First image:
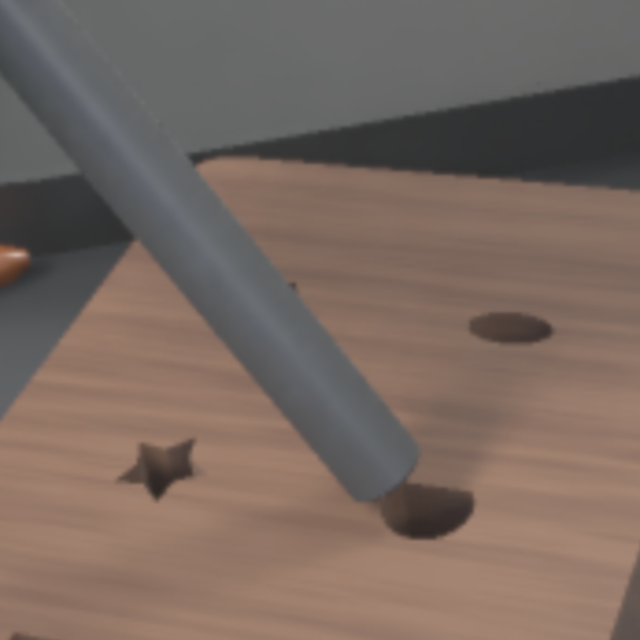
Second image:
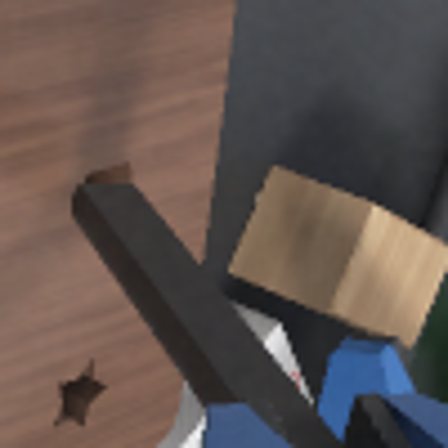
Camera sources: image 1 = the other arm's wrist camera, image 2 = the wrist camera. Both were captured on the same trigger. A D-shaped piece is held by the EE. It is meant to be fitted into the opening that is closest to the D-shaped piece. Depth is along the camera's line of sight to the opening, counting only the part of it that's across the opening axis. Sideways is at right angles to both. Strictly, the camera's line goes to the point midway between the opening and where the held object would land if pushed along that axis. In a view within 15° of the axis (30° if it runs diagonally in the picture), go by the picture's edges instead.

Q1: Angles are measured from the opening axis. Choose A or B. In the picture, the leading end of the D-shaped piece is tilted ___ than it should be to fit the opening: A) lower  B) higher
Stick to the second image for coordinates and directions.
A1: B

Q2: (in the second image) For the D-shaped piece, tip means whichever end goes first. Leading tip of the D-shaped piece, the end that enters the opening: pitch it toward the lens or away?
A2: Toward the lens

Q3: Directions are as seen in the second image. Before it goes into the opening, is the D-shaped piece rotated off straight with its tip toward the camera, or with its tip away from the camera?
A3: It's rotated with its tip away from the camera.

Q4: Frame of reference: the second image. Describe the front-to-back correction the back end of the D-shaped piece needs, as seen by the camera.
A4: Leaning away from the camera

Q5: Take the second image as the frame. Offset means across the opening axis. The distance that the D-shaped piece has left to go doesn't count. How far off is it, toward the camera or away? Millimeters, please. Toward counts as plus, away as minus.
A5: +3.3 mm

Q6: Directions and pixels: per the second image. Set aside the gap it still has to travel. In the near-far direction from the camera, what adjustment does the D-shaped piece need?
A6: Move it farther from the camera.

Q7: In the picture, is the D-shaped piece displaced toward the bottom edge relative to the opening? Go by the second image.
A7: Yes
